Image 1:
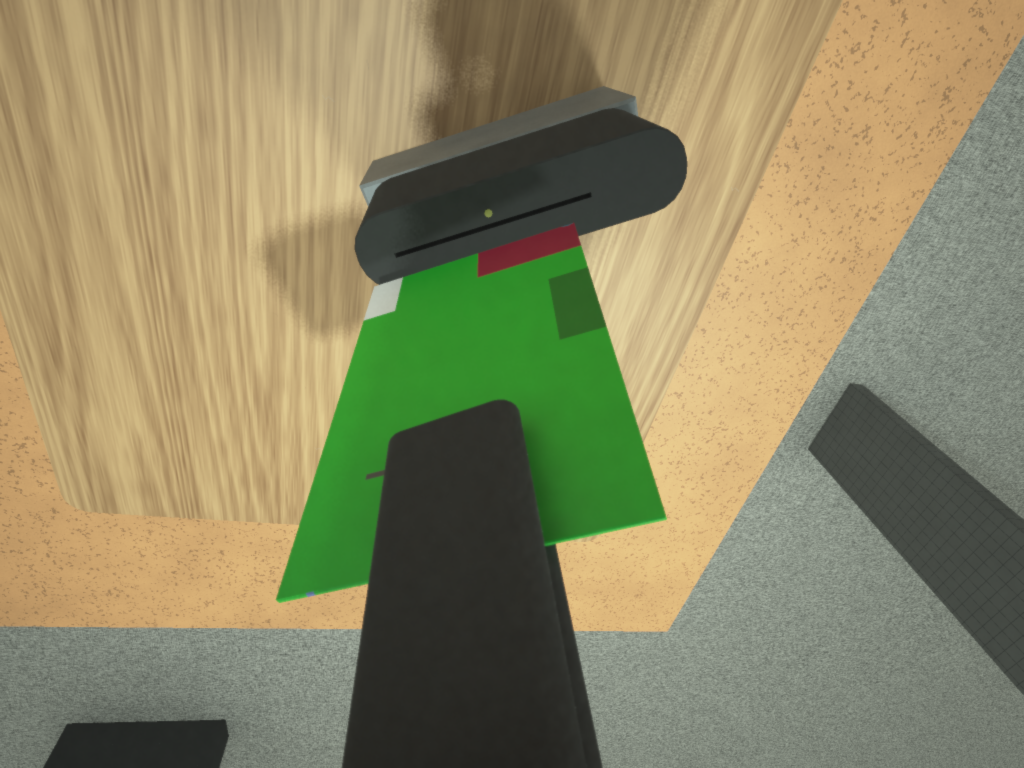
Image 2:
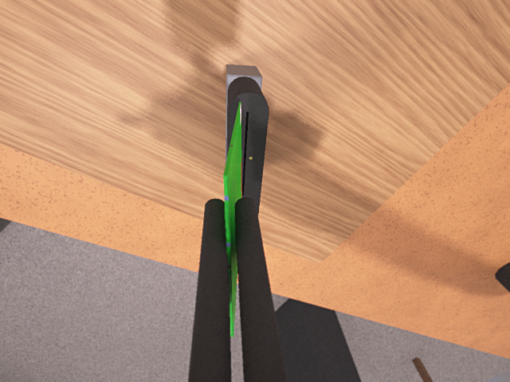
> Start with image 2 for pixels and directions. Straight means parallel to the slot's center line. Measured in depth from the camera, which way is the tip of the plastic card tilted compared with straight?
Away from the camera
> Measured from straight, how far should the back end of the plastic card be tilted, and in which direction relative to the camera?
6°, away from the camera
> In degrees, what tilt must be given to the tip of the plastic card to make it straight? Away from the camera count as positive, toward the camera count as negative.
-6°
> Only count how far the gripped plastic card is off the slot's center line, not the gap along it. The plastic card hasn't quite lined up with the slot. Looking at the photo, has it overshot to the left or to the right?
It has overshot to the left.
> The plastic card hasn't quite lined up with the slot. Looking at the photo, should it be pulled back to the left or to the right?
It should be pulled back to the right.
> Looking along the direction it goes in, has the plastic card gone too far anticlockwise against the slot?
Yes
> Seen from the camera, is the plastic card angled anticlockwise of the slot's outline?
Yes
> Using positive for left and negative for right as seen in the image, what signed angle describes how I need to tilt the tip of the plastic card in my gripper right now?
4°
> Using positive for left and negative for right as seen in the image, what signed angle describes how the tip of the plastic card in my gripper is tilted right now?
-4°
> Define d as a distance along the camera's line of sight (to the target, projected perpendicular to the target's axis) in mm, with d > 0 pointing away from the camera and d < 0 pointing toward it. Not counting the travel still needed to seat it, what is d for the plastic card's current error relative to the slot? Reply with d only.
-7.6
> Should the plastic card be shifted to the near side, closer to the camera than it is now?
No
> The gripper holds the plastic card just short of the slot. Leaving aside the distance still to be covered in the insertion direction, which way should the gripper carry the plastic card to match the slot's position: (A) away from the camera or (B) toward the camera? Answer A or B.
A
